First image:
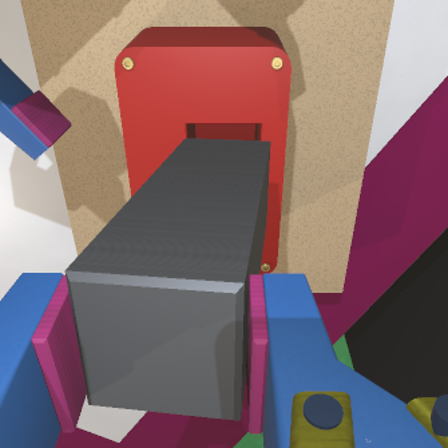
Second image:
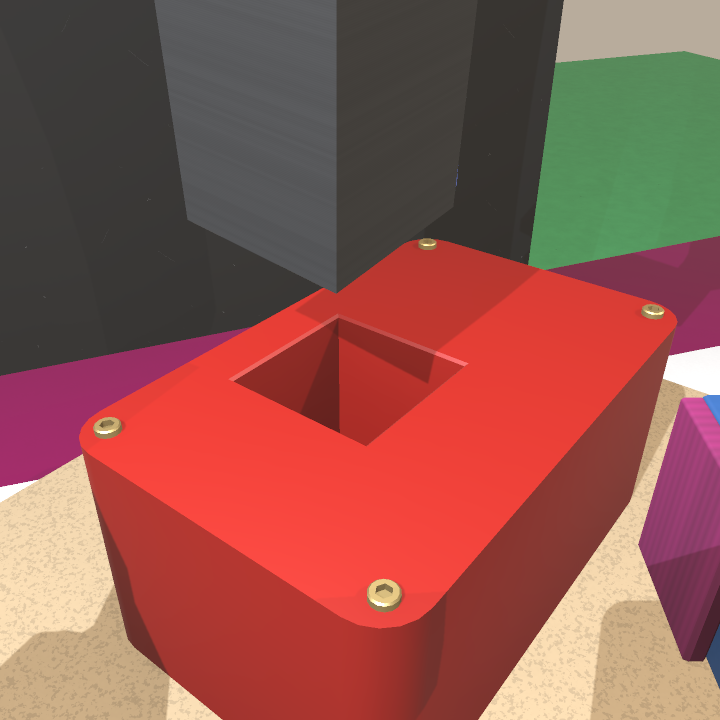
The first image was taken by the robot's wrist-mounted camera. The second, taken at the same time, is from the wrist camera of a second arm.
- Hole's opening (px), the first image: (224, 159)
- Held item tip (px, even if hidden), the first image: (227, 180)
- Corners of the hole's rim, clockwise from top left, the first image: (186, 124), (261, 124), (258, 191), (190, 191)
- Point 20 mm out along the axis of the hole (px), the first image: (223, 180)
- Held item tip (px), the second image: (322, 220)
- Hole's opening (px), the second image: (350, 371)
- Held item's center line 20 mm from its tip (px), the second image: (321, 94)
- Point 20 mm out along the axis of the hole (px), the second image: (350, 269)
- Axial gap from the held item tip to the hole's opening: 29.7 mm
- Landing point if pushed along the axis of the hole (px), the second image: (326, 379)
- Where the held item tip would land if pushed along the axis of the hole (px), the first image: (228, 148)
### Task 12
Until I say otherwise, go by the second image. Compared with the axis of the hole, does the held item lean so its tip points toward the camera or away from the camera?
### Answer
Away
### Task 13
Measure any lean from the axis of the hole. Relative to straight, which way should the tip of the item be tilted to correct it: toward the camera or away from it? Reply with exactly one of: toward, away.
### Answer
toward
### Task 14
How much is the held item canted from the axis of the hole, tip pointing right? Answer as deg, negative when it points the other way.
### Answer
-0.6
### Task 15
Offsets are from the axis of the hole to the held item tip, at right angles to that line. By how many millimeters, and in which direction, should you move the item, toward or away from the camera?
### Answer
2.6 mm away from the camera
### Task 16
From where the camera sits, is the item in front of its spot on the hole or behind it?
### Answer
in front
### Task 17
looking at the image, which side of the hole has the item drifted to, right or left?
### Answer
left
